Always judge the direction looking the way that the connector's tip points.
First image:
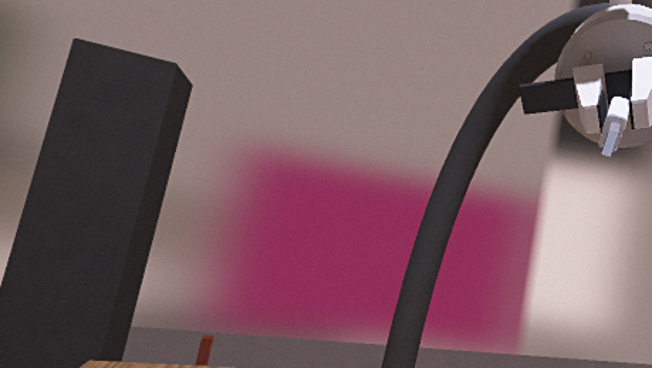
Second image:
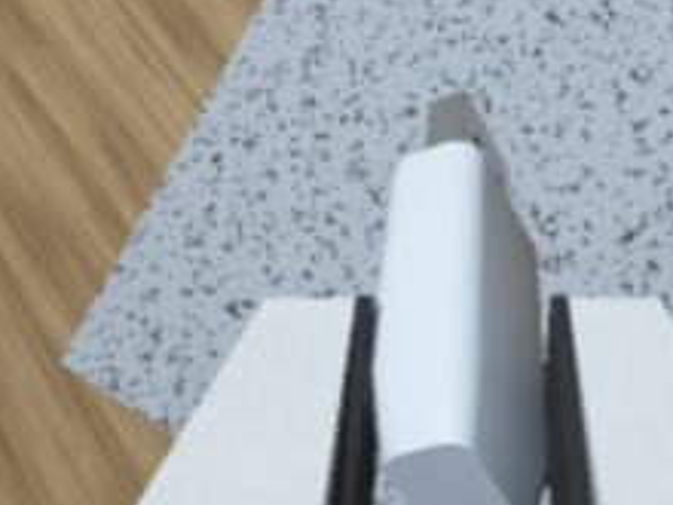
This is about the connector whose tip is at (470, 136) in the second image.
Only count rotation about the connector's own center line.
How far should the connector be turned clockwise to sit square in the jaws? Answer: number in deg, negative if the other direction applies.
24
